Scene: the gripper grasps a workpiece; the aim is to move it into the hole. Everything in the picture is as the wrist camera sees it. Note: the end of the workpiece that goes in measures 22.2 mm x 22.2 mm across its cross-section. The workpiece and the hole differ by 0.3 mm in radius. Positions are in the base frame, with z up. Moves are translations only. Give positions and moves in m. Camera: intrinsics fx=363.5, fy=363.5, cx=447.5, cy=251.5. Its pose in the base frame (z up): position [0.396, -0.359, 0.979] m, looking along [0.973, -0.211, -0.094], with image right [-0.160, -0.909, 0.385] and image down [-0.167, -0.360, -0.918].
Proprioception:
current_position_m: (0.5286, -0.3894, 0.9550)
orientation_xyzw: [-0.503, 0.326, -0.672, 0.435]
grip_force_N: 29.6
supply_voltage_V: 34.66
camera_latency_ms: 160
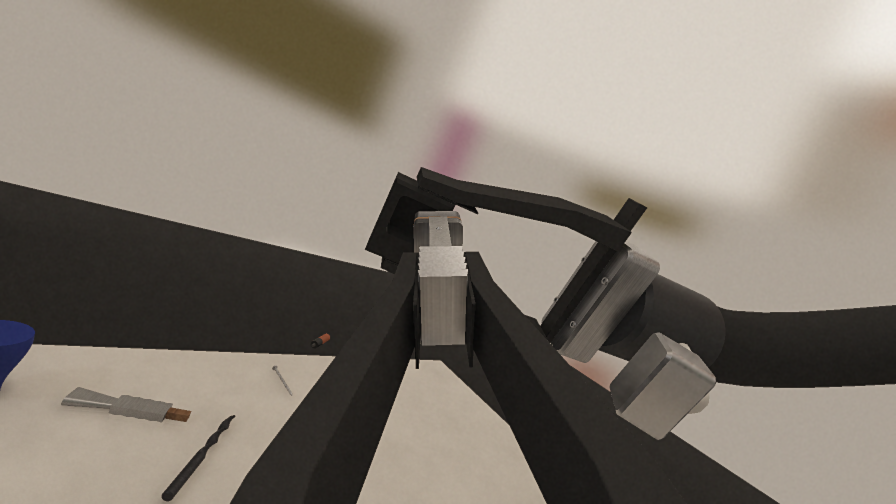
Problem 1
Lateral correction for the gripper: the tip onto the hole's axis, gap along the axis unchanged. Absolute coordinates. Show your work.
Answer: Now at (0.5286, -0.3894, 0.9550)
Move by (0.0009, 0.0120, -0.0032)
x: 0.5286 + 0.0009 = 0.5295
y: -0.3894 + 0.0120 = -0.3774
z: 0.9550 - 0.0032 = 0.9518
Answer: (0.5295, -0.3774, 0.9518)
